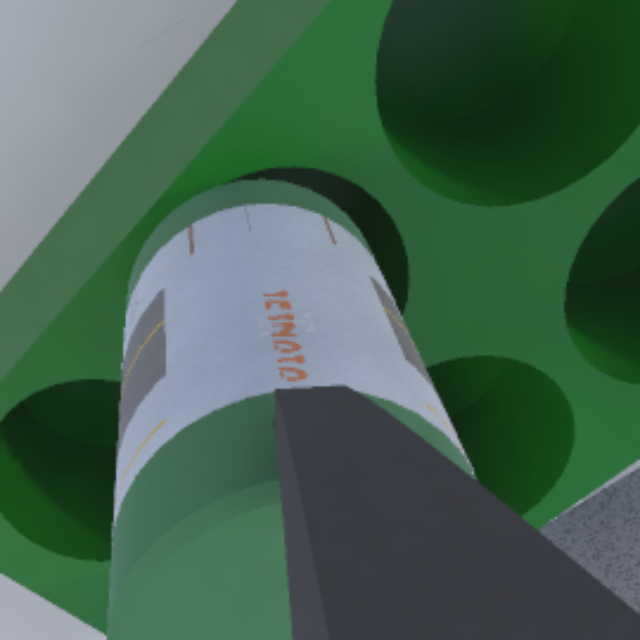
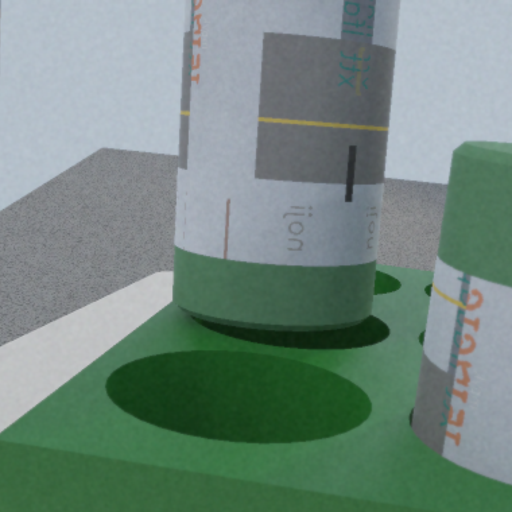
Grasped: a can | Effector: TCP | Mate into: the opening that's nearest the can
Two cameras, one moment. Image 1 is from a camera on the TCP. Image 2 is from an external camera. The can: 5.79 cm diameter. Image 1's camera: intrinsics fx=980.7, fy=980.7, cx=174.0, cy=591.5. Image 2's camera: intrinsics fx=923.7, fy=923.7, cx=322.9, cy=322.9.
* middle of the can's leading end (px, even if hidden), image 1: (251, 306)
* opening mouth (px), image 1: (280, 298)
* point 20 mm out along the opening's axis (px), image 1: (289, 340)
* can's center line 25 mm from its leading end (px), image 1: (260, 355)
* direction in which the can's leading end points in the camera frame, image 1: [-0.01, -0.63, 0.77]
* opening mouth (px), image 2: (290, 318)
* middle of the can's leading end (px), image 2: (272, 309)
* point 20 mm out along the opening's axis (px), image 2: (297, 252)
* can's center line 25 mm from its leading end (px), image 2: (278, 223)
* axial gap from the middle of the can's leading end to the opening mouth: 3.4 mm
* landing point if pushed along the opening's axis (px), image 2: (271, 320)
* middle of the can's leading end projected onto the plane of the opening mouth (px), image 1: (250, 300)
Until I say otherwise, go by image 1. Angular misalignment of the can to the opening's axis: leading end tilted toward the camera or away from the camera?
away
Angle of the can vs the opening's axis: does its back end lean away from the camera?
no
